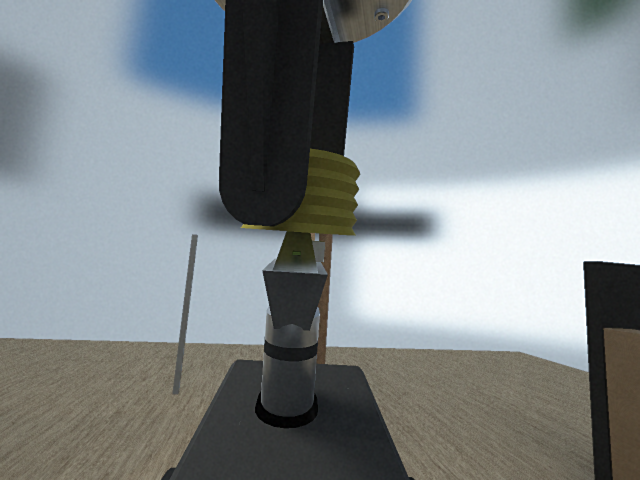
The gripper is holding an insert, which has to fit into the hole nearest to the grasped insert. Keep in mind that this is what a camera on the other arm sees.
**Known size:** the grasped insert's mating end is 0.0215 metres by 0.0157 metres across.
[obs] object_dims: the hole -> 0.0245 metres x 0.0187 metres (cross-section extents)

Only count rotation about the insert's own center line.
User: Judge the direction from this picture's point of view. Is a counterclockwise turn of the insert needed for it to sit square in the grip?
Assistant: no

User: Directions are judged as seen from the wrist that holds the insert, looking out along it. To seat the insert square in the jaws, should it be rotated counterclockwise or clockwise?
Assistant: clockwise

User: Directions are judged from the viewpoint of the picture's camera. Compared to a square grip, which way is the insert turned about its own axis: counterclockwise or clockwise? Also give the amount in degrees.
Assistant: 16.8° counterclockwise

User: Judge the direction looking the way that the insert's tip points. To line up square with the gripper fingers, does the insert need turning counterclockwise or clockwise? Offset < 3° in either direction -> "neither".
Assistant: clockwise
